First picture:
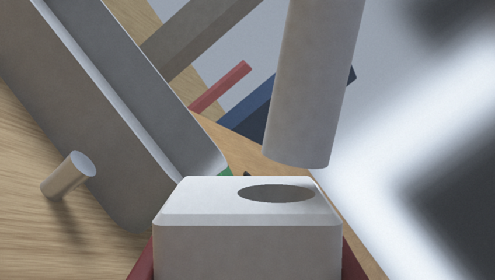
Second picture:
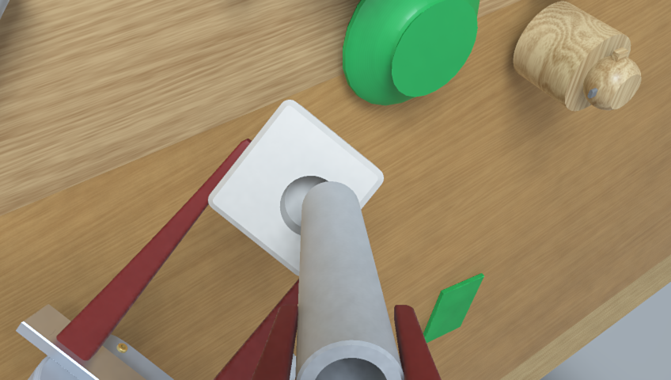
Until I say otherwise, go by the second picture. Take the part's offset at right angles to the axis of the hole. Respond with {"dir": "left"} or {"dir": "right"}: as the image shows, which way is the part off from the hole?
{"dir": "right"}

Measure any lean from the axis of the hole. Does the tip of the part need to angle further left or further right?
Further right

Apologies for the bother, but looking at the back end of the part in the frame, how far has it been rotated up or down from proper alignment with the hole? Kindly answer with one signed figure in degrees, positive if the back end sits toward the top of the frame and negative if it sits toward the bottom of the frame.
-11°
